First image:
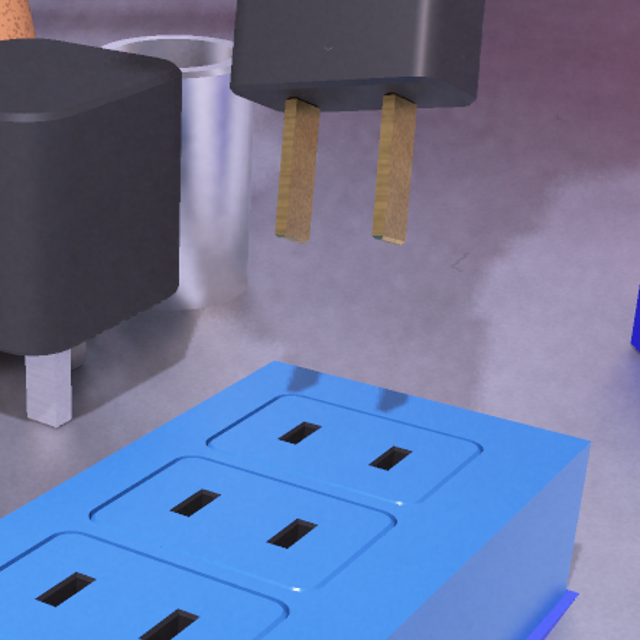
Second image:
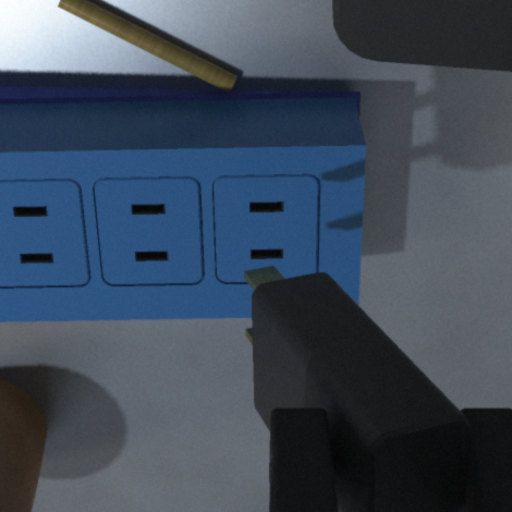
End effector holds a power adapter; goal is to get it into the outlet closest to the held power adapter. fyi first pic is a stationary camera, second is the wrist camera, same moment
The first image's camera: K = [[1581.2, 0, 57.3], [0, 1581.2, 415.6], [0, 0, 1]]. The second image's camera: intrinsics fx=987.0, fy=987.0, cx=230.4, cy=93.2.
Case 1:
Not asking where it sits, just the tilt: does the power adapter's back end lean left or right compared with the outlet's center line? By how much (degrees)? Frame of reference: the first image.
left, 1 deg
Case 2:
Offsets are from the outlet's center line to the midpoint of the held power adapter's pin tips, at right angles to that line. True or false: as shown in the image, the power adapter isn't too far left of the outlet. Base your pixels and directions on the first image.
False
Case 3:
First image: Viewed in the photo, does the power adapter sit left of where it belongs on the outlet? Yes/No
Yes
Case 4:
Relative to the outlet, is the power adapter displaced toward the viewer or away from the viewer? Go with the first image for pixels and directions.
Toward the viewer
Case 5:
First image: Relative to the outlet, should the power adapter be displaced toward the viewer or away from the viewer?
Away from the viewer
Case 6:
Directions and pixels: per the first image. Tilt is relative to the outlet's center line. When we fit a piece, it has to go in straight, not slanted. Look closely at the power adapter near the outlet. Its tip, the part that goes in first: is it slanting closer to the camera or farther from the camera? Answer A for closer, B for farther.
A
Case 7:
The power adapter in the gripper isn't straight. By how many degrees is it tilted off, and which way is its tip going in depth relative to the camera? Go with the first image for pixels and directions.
22°, tip toward the camera
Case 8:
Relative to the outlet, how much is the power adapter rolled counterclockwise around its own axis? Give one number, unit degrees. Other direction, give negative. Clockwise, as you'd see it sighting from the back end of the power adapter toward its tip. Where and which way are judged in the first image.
-1
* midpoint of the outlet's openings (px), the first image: (344, 445)
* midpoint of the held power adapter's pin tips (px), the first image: (339, 241)
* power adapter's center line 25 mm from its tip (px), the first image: (356, 32)
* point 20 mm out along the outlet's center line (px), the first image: (360, 295)
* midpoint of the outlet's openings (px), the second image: (266, 230)
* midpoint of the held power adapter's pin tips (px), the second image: (258, 299)
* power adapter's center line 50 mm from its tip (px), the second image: (374, 448)
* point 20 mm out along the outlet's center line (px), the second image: (269, 286)
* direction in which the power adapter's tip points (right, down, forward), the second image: [-0.33, -0.27, 0.91]
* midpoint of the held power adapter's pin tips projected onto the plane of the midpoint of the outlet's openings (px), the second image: (255, 222)
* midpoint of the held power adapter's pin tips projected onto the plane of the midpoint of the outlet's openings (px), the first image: (319, 446)
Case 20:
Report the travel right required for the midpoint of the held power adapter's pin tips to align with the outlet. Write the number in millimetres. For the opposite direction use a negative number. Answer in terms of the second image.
2.3
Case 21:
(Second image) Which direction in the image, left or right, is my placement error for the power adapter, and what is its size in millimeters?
Left, 2.3 mm
